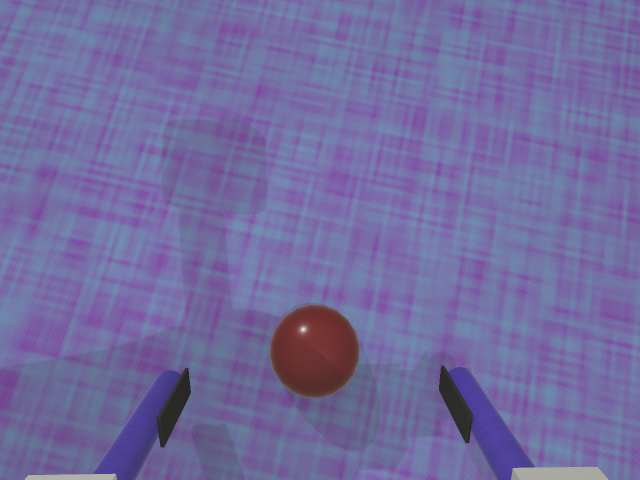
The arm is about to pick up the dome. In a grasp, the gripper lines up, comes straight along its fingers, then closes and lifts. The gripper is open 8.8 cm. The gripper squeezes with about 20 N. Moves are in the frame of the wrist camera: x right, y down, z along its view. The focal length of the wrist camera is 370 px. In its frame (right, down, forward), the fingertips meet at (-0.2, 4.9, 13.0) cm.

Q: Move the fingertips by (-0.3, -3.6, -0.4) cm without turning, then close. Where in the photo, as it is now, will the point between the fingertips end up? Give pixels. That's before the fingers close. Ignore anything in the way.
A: (307, 277)

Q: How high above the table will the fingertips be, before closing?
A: 2.0 cm

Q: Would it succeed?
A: No
